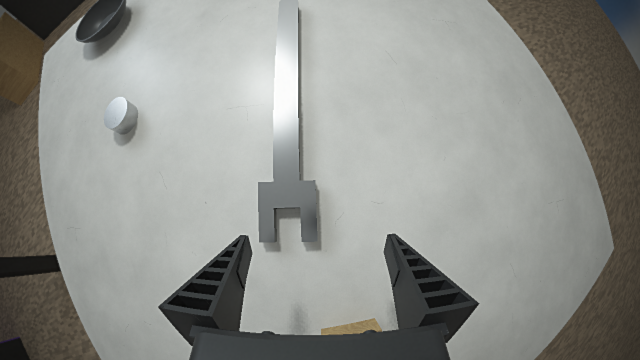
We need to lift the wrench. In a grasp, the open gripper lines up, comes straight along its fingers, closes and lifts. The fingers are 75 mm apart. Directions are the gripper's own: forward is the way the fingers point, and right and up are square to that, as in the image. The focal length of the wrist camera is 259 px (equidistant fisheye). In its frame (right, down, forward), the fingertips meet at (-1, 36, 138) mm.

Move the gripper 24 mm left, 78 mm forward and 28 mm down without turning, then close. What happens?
It swings in the fingers, since they grip too far from its center of mass.

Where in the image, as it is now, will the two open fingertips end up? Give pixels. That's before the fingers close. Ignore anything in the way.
(246, 202) and (333, 201)

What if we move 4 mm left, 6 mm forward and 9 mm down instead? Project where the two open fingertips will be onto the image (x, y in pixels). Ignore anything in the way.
(248, 247) and (373, 246)

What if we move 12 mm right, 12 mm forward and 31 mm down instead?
(280, 264) and (391, 262)

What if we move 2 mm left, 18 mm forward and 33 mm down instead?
(260, 259) and (369, 259)

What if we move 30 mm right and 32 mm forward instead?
(306, 209) and (417, 207)
